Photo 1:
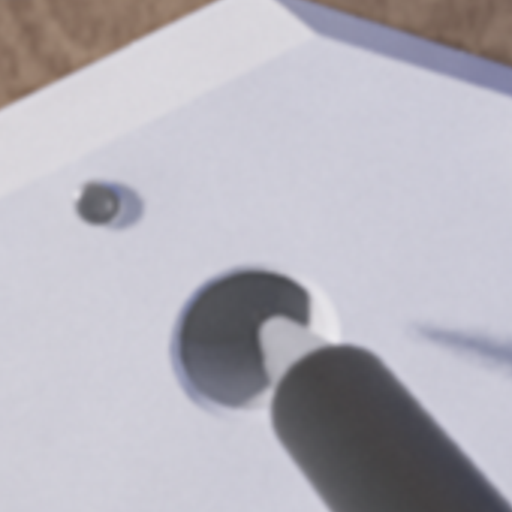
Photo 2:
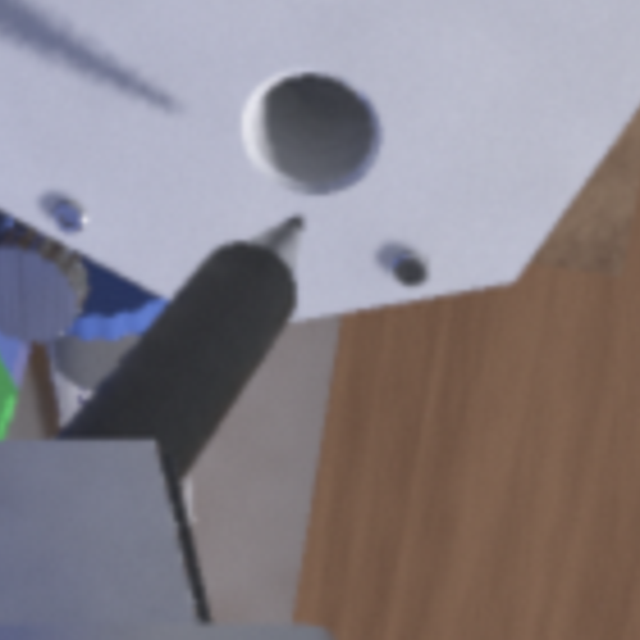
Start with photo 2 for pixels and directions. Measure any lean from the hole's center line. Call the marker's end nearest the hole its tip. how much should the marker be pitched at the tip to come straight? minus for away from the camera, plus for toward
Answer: +3.2°
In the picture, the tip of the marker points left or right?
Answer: right
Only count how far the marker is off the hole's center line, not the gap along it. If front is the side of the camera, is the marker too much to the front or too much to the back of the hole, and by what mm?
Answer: Too much to the back, 6.2 mm.
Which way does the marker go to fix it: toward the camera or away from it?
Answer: Toward the camera, 6.2 mm.
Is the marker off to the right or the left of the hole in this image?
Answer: The right
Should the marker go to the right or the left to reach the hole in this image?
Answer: The left
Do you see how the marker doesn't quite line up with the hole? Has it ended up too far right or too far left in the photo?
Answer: It's ended up too far right.
